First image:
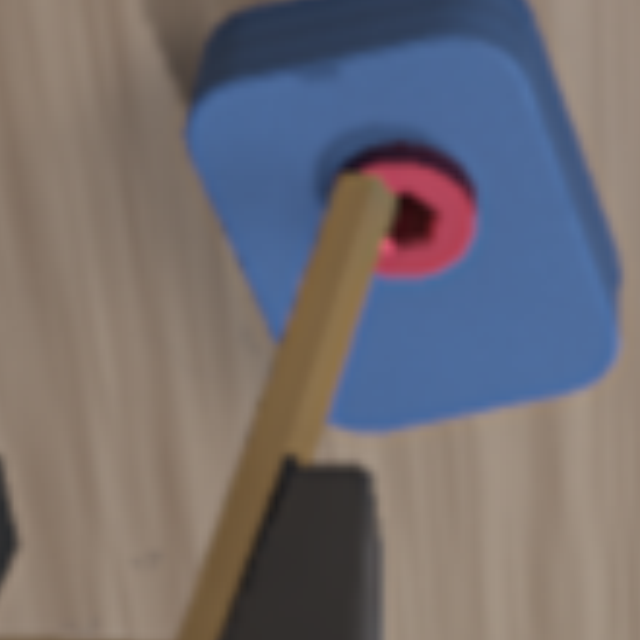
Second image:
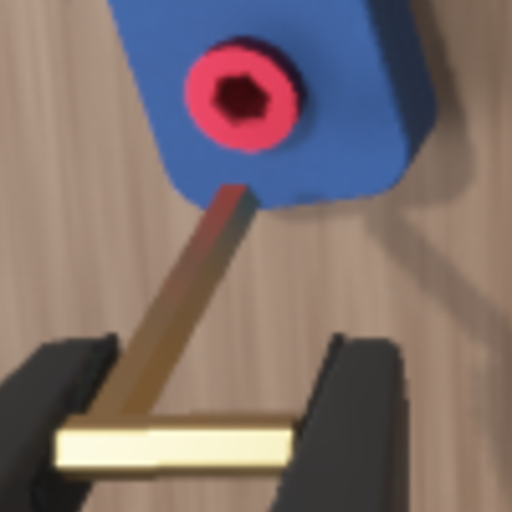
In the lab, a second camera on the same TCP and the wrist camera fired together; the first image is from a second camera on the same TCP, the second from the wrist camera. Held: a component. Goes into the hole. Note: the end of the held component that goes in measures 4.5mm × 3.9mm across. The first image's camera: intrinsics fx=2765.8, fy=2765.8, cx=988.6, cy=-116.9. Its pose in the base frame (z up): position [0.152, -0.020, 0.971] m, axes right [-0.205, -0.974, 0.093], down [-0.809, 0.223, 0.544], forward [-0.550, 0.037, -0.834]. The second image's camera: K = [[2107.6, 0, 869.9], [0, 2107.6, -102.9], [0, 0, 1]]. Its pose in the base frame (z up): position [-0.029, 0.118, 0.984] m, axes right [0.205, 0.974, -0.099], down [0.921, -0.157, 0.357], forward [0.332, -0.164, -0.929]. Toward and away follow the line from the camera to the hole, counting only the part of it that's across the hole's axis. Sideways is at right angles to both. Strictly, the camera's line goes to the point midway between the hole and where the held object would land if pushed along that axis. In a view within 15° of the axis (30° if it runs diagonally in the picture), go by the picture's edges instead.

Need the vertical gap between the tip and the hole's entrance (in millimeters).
5.6

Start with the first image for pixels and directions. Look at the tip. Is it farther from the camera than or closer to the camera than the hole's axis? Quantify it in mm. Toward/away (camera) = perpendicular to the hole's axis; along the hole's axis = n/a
6.7 mm closer

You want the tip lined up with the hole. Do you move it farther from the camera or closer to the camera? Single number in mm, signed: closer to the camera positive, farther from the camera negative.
-6.7

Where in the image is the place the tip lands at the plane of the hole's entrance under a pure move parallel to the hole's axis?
[372, 140]

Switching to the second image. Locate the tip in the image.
[237, 202]

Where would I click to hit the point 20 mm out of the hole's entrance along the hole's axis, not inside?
[146, 212]

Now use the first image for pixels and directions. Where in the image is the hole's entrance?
[400, 222]

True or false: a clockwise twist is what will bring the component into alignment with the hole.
False

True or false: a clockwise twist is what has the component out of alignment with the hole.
True

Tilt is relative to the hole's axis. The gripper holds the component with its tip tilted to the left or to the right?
The tip is tilted to the right.

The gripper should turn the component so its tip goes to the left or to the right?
So the tip goes to the left.

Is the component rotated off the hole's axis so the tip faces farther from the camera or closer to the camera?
Closer

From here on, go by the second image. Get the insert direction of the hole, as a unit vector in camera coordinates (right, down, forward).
[0.10, -0.36, 0.93]

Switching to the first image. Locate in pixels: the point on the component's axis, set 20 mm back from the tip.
[287, 423]

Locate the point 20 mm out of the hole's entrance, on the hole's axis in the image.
[373, 429]

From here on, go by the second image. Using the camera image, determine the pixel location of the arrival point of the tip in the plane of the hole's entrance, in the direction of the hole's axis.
[260, 172]

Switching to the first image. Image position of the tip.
[364, 193]

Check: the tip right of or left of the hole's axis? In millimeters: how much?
2.6 mm left

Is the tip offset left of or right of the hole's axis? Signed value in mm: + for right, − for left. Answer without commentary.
-2.6

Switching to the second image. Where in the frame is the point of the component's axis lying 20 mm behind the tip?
[174, 315]

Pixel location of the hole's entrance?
[240, 100]
